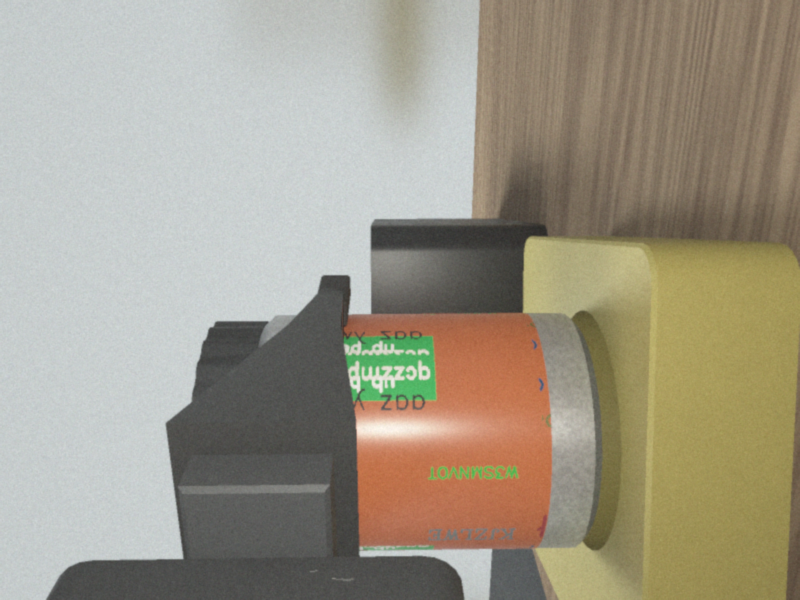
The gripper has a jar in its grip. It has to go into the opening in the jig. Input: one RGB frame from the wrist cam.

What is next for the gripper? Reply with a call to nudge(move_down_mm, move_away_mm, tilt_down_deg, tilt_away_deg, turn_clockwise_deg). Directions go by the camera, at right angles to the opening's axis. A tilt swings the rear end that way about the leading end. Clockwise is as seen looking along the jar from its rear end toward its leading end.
nudge(0.0, -0.1, 0, 0, 0)
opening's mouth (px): (583, 427)
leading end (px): (570, 427)
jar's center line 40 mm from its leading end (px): (403, 428)
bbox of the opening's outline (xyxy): [556, 310, 621, 550]
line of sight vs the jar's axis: 76.0°
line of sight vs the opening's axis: 75.0°
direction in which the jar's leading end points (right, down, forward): [1.00, -0.01, 0.02]
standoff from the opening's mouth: 3 mm
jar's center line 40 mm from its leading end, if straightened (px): (403, 428)
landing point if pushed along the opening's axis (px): (583, 427)
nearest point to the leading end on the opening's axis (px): (571, 427)
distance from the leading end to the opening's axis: 0 mm
